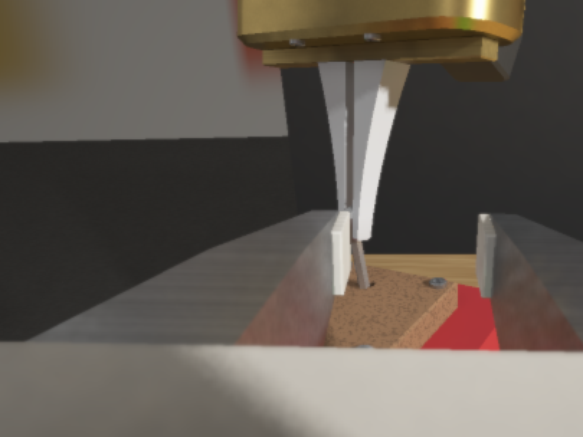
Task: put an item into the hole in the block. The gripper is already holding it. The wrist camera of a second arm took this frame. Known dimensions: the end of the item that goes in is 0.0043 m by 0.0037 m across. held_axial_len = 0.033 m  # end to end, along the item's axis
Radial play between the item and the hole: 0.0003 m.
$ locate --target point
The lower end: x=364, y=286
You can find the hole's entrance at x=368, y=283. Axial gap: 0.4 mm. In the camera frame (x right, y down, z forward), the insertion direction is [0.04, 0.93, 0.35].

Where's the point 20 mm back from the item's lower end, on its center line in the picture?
x=355, y=239
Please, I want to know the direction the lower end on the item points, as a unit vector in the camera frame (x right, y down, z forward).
[0.12, 0.88, 0.47]
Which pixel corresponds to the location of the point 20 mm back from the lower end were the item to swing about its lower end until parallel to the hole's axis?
x=360, y=236
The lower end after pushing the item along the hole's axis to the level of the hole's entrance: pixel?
x=364, y=287
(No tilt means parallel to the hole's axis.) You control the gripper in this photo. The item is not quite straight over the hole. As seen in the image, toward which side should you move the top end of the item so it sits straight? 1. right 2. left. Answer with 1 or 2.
1
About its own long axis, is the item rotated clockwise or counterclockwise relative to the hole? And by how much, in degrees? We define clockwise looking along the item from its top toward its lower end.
Can't tell exactly from this view: somewhere between 33.0 degrees clockwise and 25.0 degrees counterclockwise. I'd look again from closer, or from another side.
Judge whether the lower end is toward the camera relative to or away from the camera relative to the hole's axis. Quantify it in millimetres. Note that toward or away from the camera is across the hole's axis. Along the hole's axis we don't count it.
toward, 3 mm
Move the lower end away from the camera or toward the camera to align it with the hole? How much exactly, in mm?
away, 3 mm
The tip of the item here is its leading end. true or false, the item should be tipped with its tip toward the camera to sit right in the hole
true
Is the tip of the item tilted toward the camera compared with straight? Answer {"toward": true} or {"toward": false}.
{"toward": false}
